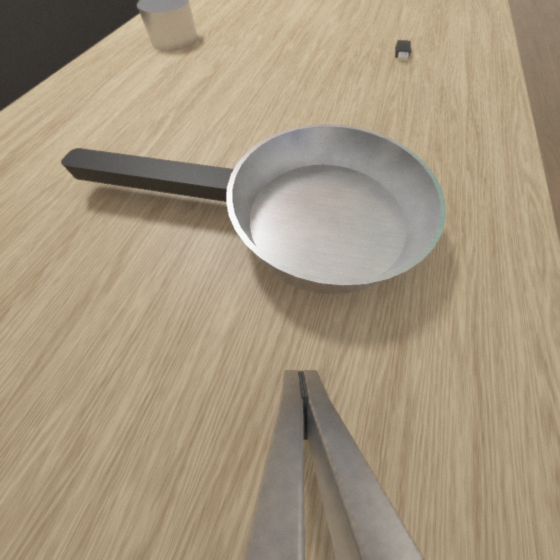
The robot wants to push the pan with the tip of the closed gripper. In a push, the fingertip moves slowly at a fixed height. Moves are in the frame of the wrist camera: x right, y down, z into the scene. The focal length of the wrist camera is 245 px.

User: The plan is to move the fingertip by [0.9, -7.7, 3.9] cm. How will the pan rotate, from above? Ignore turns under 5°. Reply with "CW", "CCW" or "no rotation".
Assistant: no rotation
